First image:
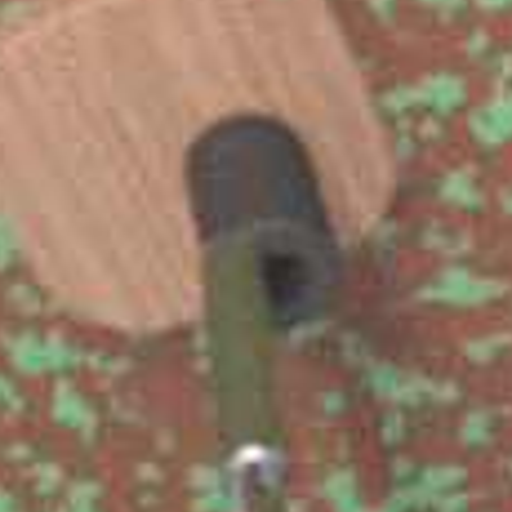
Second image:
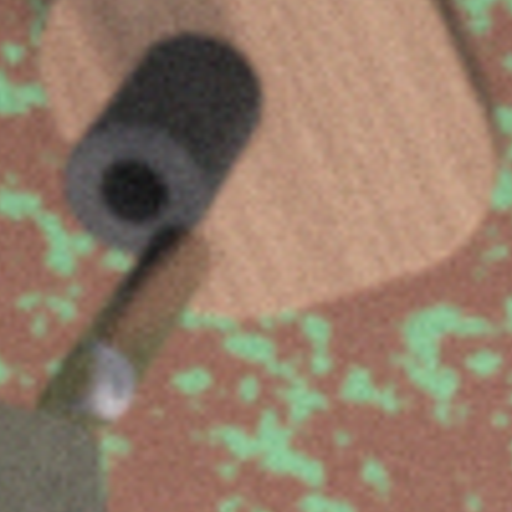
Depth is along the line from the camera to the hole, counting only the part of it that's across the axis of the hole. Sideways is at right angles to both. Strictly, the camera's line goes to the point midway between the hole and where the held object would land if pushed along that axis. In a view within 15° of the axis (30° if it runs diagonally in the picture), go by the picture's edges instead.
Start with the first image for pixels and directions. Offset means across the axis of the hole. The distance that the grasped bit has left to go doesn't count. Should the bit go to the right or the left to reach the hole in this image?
The right
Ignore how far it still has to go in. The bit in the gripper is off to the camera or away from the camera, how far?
To the camera, 4.9 mm.
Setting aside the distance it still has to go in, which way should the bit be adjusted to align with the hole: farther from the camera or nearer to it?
Farther
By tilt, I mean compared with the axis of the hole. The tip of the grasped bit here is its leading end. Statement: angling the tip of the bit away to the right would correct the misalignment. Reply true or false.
false
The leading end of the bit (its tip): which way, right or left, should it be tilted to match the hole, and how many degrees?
Left, 4°
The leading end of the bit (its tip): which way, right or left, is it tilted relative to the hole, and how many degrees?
Right, 4°
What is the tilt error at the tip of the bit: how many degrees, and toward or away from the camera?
6° toward the camera
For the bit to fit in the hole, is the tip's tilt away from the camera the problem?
No
